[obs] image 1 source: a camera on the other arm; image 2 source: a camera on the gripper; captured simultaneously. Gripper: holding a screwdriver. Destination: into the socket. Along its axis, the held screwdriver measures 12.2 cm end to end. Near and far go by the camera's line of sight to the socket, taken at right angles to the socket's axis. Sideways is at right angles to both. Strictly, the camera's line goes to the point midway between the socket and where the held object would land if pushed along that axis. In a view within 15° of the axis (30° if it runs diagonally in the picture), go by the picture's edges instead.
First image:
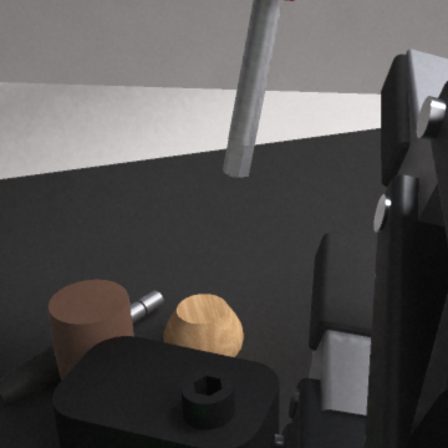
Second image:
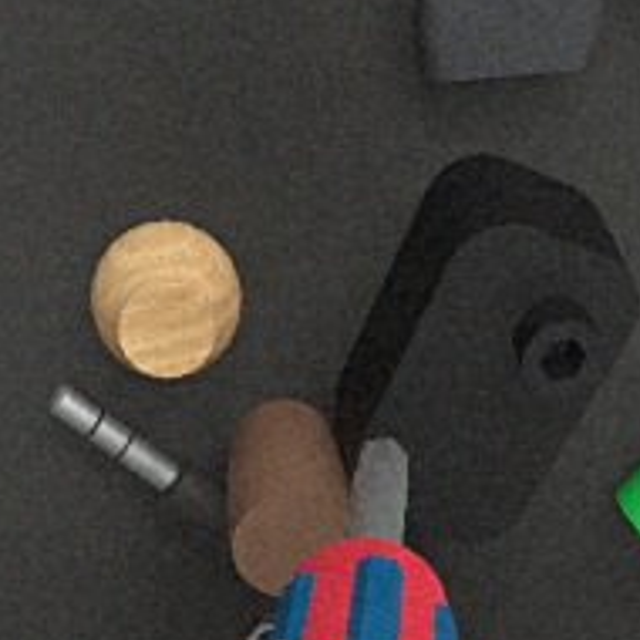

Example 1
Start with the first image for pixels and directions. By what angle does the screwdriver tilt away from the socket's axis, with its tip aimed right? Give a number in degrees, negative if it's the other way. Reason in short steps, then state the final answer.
Tip at (235, 174)
30 mm back along its center line: (254, 71)
If it were straight, that would be at (233, 74)
The difference has a component of 22.0 px right
At about 3.74 px/mm, that's 22.0 / 3.74 = 5.9 mm
Its tail end leans asin(5.9 / 30) = 11° that way, so its tip points left
Answer: -11
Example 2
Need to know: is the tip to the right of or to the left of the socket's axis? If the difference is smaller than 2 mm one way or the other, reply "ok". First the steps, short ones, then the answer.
Tip at (235, 174), socket at (207, 385)
Gap along the axis ≈ 45.4 mm
Pushed straight in, it lands at (238, 304)
Its miss has a component of 32.6 px right
Scale that way ≈ 3.5 px/mm
Offset = 32.6 / 3.5 = 9.3 mm
Answer: Right
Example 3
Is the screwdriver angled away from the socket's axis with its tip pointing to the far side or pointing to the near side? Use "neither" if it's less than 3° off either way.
Near side
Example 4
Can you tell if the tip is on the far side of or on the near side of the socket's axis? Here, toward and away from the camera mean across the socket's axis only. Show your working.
The first image: tip at (235, 174), socket at (207, 385)
The second image: tip at (382, 460), socket at (562, 360)
Let g be the gap along the axis, d the offset away from the first image's camera, and s the offset to the right in the first image
s ≈ 9.3 mm
In the first image it looks 57.9 mm out along the axis: 0.75 g + 0.66 d - 0.02 s = 57.9
In the second image it looks -28.6 mm across the axis (right is positive): -0.9 d + 0.44 s = -28.6
Solving: g = 45.5 mm, d = 36.3 mm
Answer: Far side
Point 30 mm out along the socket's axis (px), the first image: (203, 294)
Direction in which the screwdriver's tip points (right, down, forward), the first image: [-0.23, 0.93, 0.29]
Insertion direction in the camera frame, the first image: [-0.07, 0.88, 0.48]
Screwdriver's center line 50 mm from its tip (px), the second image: (365, 602)
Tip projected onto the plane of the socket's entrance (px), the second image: (353, 320)
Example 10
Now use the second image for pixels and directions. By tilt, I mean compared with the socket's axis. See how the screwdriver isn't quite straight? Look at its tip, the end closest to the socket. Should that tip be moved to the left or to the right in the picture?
Left
